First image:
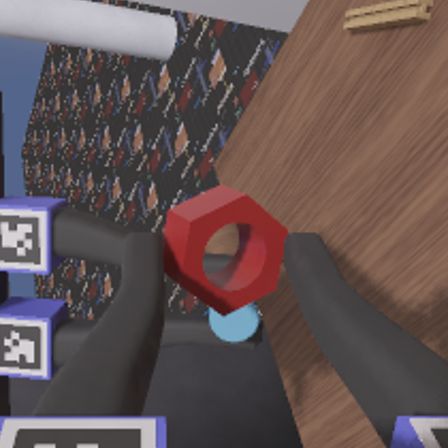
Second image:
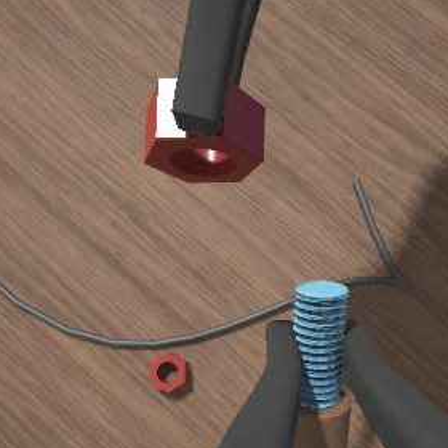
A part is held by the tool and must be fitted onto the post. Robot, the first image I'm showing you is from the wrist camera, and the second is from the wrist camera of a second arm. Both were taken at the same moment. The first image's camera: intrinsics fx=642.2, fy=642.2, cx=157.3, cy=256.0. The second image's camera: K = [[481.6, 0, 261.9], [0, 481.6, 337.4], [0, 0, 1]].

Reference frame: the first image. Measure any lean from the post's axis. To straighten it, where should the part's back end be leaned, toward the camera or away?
It should be leaned toward the camera.
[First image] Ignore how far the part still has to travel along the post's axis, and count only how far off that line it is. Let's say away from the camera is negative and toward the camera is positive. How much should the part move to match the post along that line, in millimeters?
-24.9 mm
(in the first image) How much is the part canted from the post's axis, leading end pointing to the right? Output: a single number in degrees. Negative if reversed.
-24.5
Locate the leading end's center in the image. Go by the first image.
[209, 242]
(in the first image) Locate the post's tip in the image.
[234, 319]
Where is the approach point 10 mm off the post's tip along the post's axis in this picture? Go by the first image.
[236, 335]
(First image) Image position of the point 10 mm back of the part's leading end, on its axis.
[234, 256]
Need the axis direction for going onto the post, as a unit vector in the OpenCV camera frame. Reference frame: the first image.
[0.07, -0.25, 0.97]
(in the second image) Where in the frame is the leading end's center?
[202, 163]
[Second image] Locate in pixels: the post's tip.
[321, 287]
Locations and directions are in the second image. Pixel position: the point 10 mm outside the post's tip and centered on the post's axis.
[324, 241]
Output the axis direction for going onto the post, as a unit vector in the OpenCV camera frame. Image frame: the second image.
[-0.01, 0.93, 0.38]
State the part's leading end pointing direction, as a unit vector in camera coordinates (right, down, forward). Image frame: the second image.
[-0.03, 1.00, -0.05]
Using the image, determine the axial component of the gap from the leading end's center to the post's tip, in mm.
25.2
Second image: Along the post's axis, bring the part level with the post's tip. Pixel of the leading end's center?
[207, 296]
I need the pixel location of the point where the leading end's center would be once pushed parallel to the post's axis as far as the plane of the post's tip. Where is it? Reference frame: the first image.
[209, 217]
